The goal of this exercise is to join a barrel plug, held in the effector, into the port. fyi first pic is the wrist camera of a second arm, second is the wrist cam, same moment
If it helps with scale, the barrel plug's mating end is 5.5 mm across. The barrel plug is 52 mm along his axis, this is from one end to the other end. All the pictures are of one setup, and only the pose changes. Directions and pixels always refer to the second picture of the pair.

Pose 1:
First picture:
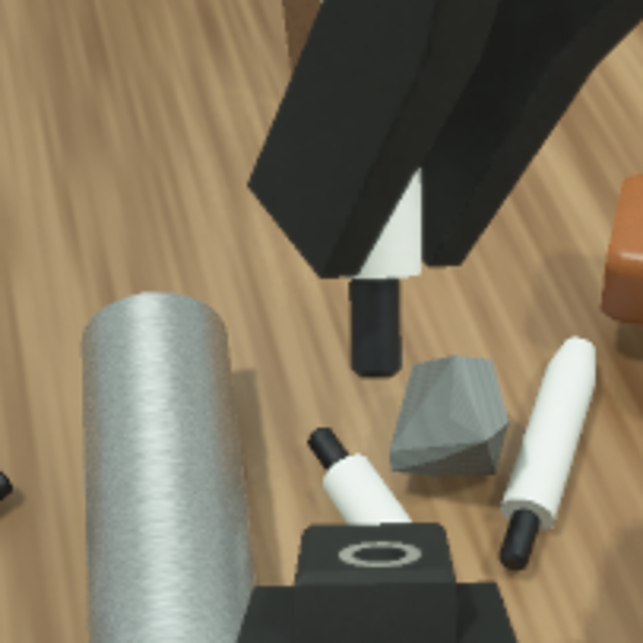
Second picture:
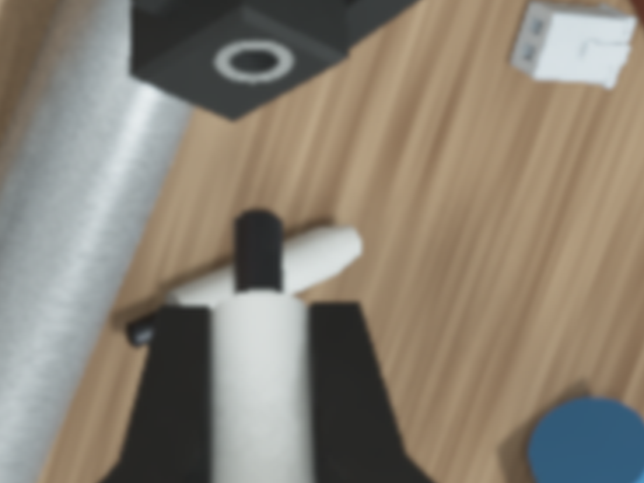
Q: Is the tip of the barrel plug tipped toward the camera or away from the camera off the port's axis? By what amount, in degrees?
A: 0 degrees

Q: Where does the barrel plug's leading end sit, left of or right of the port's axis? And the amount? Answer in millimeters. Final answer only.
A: 0 mm

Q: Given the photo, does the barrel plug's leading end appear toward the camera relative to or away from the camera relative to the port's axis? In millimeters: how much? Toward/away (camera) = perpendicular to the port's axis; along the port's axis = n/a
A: 0 mm
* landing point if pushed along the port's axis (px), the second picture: (254, 61)
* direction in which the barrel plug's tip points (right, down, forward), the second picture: [-0.02, -0.82, 0.57]
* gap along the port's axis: 20 mm

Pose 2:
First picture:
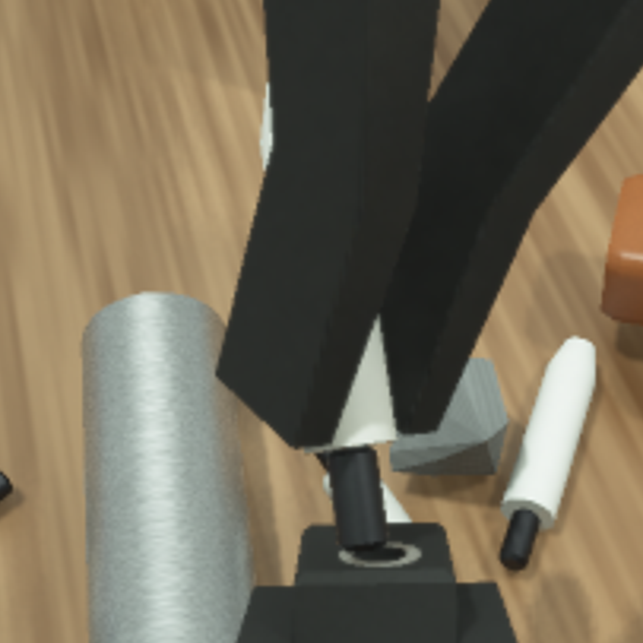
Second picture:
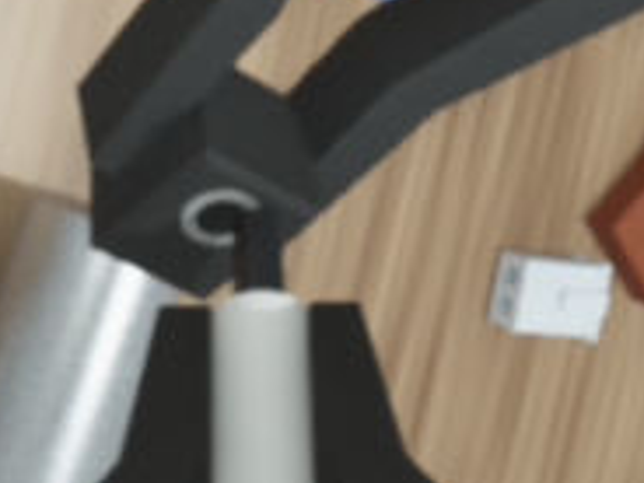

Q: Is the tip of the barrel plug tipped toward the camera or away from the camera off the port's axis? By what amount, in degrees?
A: 15 degrees toward

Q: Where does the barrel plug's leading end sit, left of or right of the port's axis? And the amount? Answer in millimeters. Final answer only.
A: 4 mm right

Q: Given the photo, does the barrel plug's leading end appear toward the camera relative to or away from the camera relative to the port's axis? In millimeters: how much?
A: 2 mm toward
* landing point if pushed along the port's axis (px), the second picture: (256, 204)
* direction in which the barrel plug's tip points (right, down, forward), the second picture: [-0.02, -0.82, 0.57]
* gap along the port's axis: 2 mm

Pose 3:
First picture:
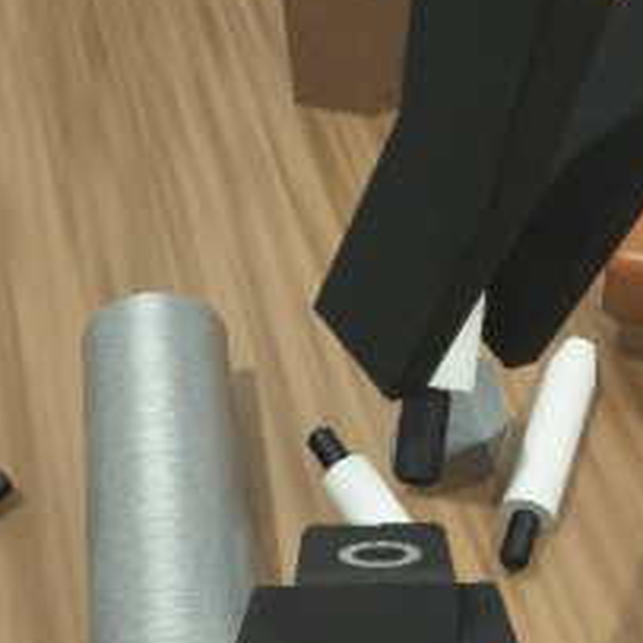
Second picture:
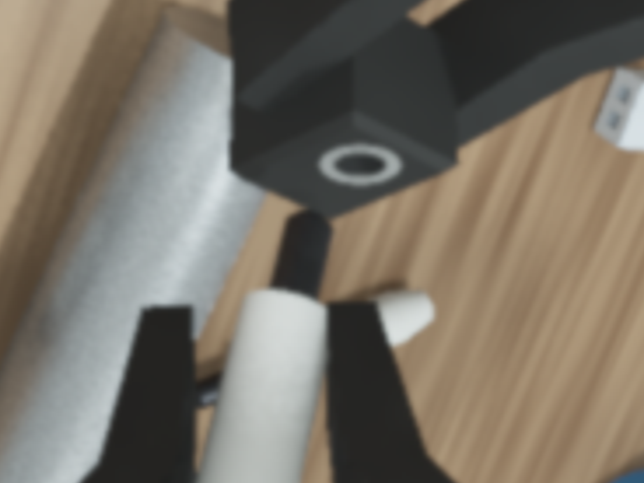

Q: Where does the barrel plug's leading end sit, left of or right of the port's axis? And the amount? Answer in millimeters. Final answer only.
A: 5 mm left

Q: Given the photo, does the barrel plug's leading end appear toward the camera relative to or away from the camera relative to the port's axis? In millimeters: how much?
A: 1 mm toward
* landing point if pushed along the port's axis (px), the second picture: (312, 161)
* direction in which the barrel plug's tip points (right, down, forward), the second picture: [0.23, -0.80, 0.55]
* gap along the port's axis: 7 mm
